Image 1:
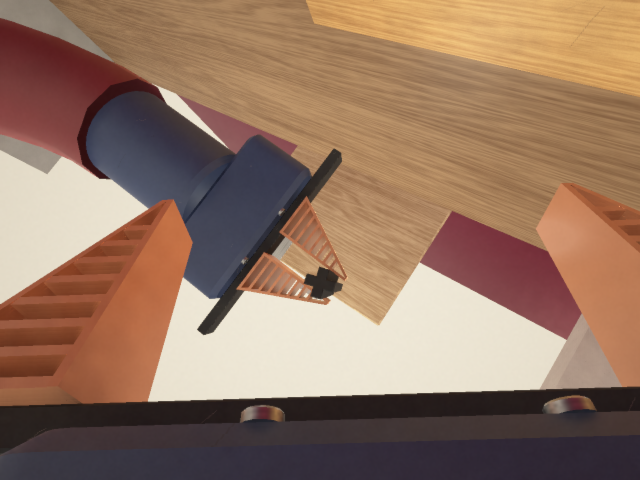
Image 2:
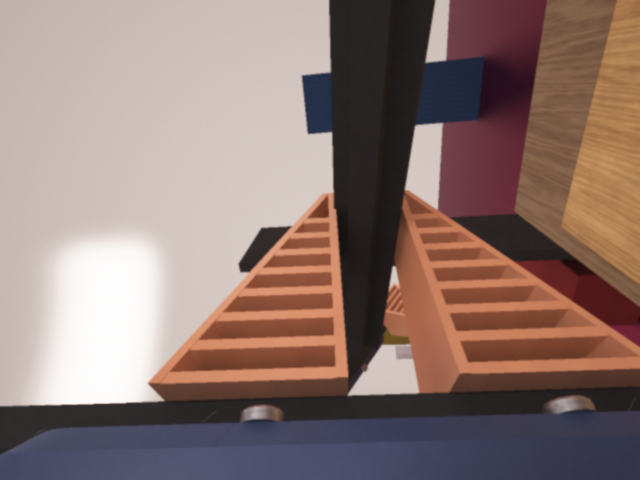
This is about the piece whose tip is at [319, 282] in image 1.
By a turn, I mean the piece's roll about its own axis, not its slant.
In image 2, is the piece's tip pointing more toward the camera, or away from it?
Away
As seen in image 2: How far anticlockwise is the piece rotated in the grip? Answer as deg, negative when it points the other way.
-20
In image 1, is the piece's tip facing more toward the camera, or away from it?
Toward
